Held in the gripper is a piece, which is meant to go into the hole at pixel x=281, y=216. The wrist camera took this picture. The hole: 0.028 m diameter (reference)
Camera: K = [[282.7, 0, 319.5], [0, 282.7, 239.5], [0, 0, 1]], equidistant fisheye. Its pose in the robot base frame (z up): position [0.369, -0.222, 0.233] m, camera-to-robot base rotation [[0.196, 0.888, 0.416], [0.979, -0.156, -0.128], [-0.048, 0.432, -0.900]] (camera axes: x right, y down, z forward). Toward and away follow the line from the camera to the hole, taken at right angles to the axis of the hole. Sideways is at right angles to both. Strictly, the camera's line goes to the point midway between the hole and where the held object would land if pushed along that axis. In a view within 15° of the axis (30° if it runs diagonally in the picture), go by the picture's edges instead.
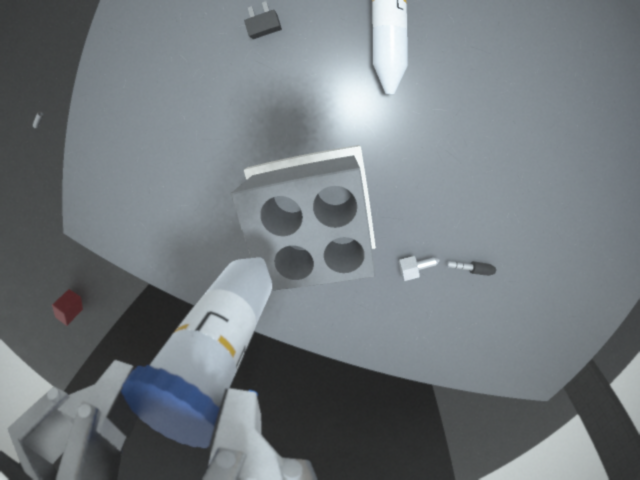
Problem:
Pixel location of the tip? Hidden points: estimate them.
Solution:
[259, 262]
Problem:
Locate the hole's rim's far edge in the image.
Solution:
[272, 234]
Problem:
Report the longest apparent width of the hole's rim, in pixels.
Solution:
43 px
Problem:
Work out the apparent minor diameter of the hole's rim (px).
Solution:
40 px
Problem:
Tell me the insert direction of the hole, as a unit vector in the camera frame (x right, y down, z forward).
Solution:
[0.05, -0.43, 0.90]
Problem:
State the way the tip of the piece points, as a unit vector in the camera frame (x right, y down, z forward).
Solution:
[0.08, -0.36, 0.93]
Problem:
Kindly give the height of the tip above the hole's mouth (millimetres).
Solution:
33.1 mm
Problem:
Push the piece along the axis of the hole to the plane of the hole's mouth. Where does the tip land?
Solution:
[271, 237]
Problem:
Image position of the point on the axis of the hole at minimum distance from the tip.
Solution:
[270, 238]
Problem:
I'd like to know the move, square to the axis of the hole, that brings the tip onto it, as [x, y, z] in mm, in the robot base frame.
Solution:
[-13.3, 10.4, 0.0]
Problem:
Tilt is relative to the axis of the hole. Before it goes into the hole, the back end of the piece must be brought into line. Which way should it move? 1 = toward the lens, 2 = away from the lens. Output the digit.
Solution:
2
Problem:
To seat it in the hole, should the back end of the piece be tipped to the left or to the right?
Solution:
right
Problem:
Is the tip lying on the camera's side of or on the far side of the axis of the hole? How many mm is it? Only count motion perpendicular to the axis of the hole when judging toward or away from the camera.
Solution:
Far side, 16.9 mm
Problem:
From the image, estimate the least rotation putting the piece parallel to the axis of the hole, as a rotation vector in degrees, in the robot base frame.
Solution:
[-1, 5, 0]
